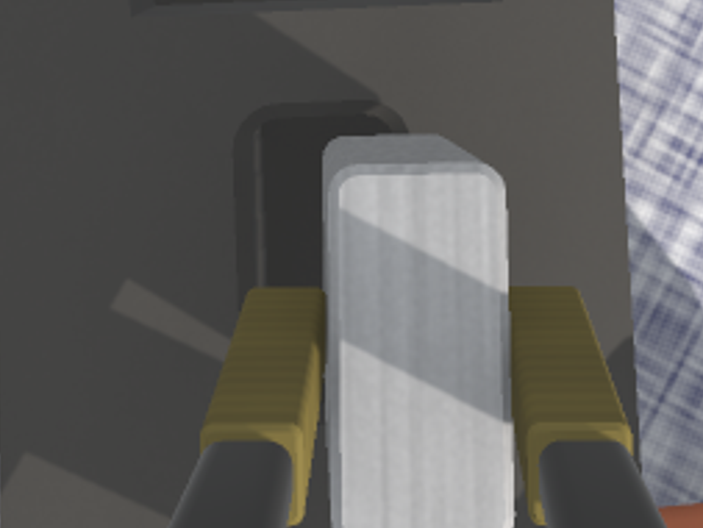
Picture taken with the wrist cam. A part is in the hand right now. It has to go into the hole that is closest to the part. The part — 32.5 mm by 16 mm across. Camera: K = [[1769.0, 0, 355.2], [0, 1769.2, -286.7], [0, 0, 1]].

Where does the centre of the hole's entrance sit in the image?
[326, 261]

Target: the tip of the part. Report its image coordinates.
[390, 275]

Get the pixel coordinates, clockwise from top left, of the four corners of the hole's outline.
[247, 121], [393, 114], [407, 404], [258, 411]

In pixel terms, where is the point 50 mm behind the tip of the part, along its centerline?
[416, 344]

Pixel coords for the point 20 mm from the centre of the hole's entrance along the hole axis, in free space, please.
[322, 298]

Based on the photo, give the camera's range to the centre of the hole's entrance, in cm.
22.7 cm

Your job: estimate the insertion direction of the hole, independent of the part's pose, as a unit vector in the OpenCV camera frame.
[0.01, 0.10, 0.99]

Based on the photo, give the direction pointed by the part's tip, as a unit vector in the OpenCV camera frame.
[-0.03, 0.19, 0.98]

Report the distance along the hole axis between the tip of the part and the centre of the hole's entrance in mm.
Unclear when looking along the axis: about 0 to 22 mm. A side view would settle it.

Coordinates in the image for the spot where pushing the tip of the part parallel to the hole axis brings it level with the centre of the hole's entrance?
[390, 262]

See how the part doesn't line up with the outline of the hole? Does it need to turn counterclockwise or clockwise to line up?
counterclockwise

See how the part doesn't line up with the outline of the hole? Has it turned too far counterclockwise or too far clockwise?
clockwise

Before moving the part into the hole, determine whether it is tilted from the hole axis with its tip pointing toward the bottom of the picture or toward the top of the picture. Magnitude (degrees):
Down, 5°

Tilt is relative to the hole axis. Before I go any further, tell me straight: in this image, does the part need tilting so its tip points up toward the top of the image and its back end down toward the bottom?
Yes

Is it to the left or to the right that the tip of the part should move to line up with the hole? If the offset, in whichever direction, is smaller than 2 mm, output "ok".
Left

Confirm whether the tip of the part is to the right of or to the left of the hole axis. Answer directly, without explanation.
Right

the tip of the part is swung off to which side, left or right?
left

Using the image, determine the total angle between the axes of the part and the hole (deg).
5°
